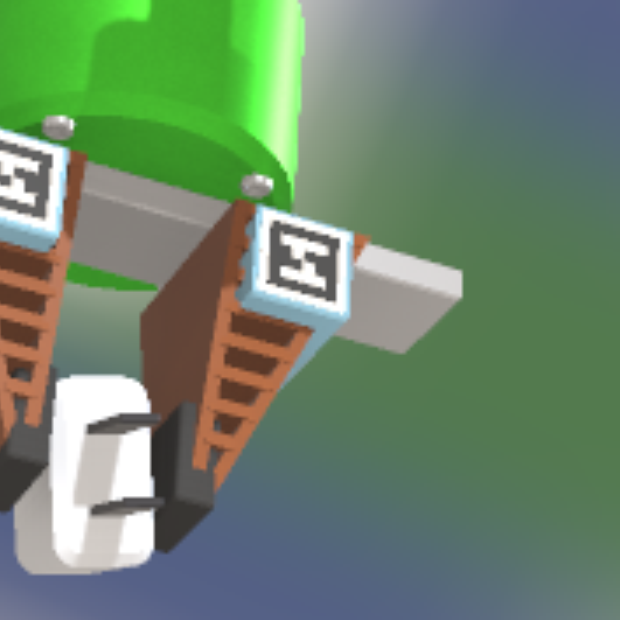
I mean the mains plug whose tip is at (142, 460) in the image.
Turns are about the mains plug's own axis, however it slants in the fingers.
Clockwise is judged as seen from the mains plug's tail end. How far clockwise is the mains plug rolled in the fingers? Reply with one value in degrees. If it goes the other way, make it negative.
14
